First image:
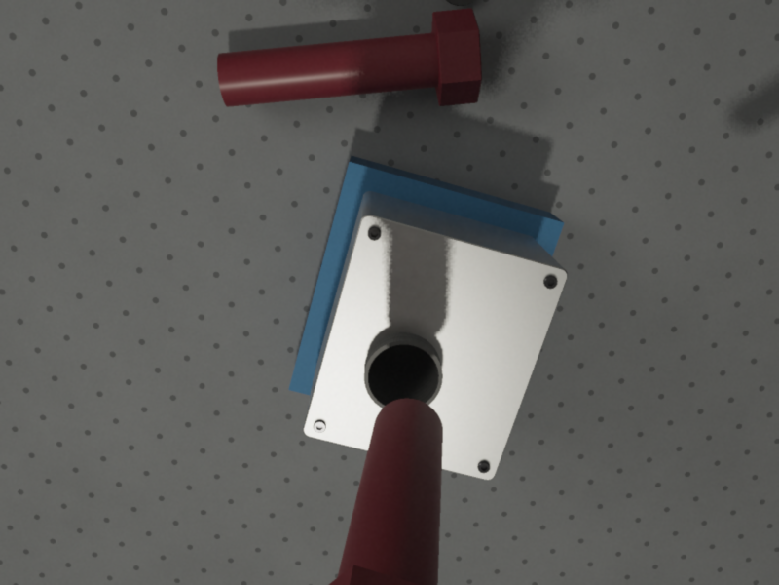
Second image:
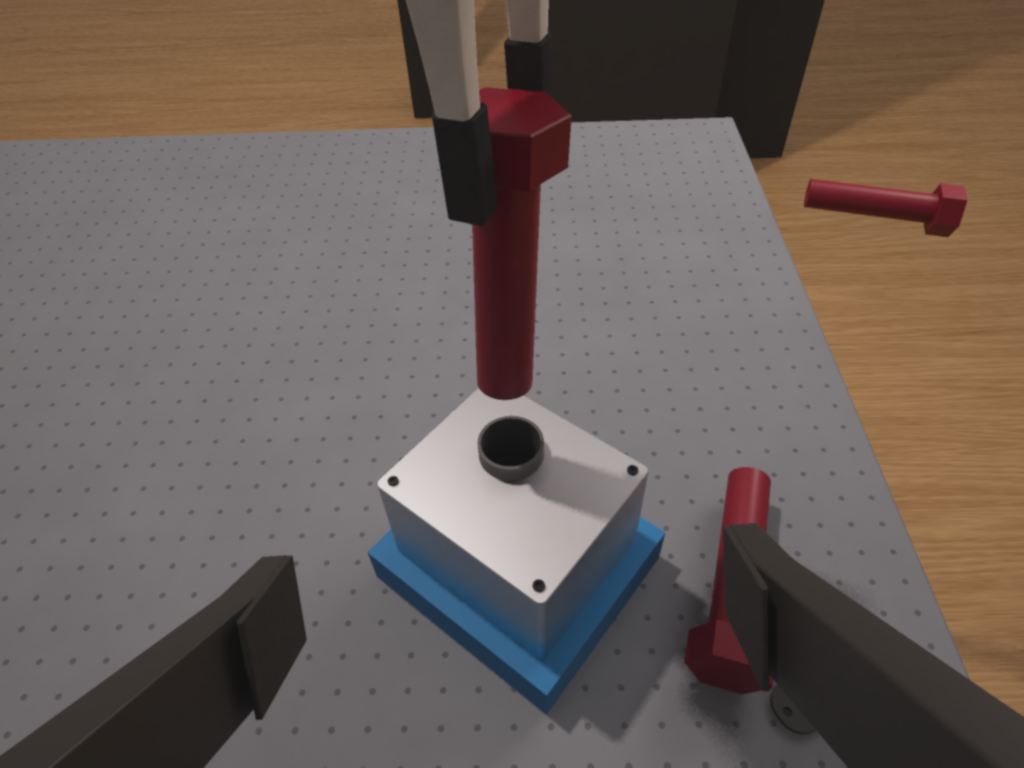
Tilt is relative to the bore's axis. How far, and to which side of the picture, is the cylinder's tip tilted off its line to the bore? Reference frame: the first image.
6.1° to the right
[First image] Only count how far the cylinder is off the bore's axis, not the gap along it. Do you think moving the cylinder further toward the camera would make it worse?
No
